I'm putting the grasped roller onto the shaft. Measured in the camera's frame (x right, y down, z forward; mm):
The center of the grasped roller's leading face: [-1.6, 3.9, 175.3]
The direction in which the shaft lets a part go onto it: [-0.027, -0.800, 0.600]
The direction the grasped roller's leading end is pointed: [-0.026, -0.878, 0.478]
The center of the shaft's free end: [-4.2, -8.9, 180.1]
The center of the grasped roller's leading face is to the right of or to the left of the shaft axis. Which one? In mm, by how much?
Right, 2.2 mm
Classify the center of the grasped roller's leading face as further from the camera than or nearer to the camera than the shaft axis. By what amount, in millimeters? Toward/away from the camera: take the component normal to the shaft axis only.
Further, 3.8 mm
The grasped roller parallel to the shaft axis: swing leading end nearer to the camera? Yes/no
No
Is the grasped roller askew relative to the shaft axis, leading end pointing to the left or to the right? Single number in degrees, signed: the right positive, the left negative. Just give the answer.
0
